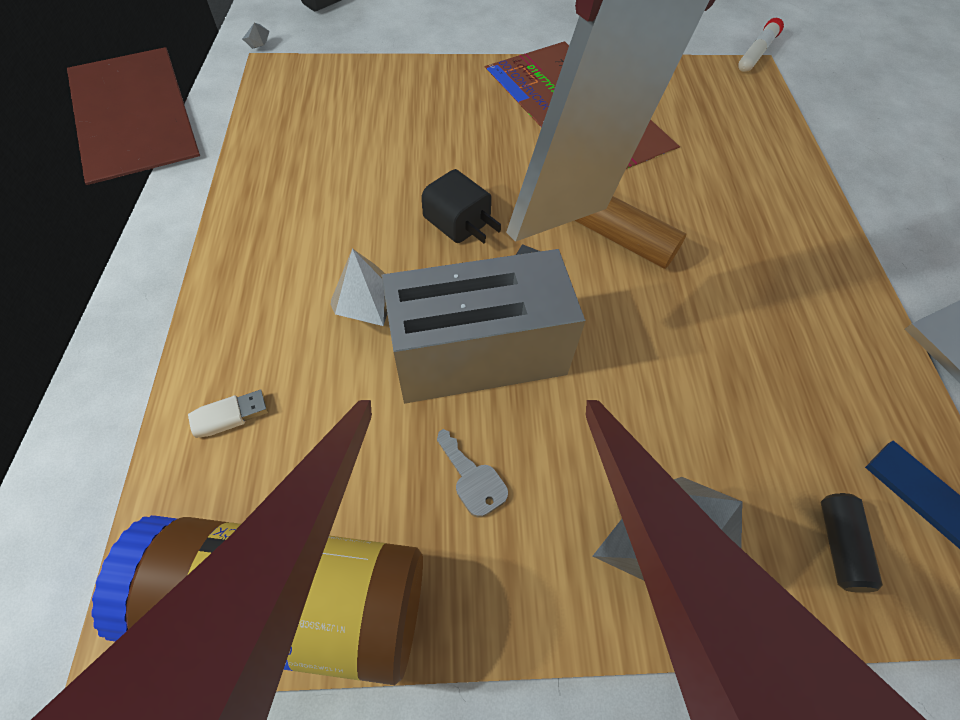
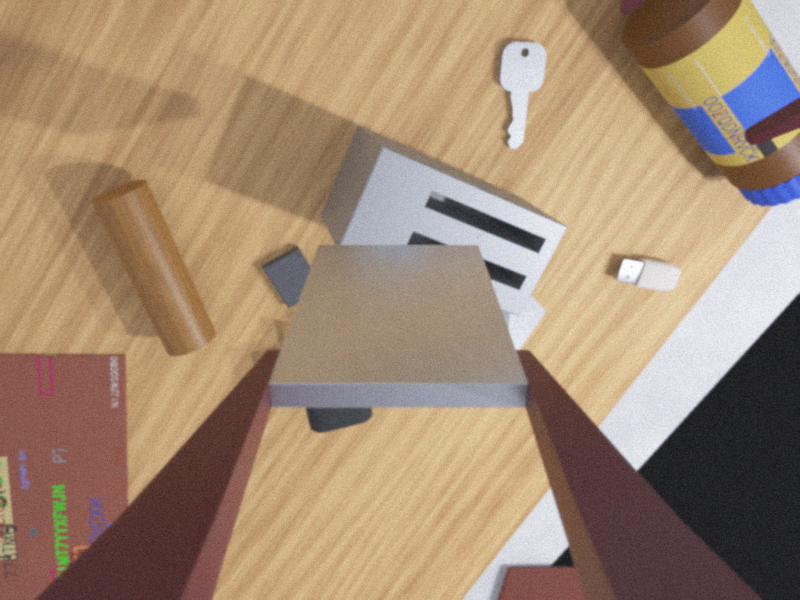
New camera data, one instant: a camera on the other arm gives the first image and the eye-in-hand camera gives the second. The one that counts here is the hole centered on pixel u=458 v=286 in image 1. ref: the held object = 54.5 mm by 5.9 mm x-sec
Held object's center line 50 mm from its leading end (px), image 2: (398, 308)
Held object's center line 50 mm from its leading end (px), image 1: (606, 107)
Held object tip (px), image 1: (558, 220)
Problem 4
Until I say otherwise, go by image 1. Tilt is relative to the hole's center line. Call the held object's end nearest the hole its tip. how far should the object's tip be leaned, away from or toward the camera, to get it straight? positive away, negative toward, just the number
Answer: +8°
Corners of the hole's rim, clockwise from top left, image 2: (413, 231), (527, 276), (519, 290), (405, 246)
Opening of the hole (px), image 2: (468, 261)
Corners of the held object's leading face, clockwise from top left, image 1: (506, 232), (597, 201), (606, 209), (515, 242)
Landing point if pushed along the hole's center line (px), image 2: (376, 223)
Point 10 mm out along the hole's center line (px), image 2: (476, 270)
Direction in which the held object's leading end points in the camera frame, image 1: [-0.22, 0.60, 0.77]
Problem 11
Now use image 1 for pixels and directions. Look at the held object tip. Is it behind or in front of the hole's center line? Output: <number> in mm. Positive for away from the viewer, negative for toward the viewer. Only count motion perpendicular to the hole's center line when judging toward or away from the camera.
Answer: 12.1
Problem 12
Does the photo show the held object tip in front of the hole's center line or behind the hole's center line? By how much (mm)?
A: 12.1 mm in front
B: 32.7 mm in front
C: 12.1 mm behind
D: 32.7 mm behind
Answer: C
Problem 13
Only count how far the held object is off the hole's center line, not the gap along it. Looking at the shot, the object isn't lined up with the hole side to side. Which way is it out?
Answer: Right
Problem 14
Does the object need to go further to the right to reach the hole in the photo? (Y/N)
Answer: N
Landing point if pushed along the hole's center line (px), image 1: (547, 275)
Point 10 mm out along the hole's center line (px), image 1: (458, 273)
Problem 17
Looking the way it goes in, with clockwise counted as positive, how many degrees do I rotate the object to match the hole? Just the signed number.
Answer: +25
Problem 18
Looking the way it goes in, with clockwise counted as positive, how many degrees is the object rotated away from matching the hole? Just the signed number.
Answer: -25
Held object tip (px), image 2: (398, 252)
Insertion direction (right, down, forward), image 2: [-0.23, -0.38, 0.90]
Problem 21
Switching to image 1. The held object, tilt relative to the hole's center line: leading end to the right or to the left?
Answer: Left
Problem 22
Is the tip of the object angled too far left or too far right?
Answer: Too far left
